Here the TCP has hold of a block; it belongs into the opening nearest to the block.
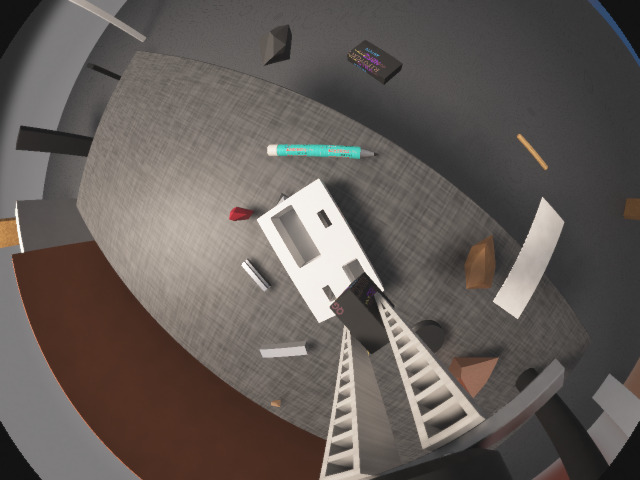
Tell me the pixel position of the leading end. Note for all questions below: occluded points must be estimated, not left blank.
(372, 295)

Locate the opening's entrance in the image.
(359, 277)

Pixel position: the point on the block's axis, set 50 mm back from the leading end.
(365, 313)

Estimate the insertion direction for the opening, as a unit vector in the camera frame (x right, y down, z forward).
[0.17, -0.11, 0.98]

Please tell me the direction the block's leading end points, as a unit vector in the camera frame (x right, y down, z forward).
[0.31, -0.02, 0.95]

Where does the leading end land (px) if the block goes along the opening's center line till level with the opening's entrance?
(369, 275)

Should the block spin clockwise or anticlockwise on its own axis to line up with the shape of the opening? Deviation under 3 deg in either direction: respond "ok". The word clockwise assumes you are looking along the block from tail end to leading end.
Clockwise

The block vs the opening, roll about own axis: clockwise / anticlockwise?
Anticlockwise

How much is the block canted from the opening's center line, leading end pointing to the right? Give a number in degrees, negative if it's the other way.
8

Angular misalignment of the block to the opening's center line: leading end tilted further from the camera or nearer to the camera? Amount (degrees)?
Further, 6 deg

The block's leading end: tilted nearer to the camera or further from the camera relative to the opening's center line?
Further

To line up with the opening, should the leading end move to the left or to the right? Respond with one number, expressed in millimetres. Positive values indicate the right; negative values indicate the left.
-13

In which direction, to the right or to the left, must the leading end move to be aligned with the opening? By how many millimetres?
Left, 13 mm

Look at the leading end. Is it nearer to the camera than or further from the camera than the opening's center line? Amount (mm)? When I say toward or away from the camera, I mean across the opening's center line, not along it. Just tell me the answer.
Nearer, 3 mm
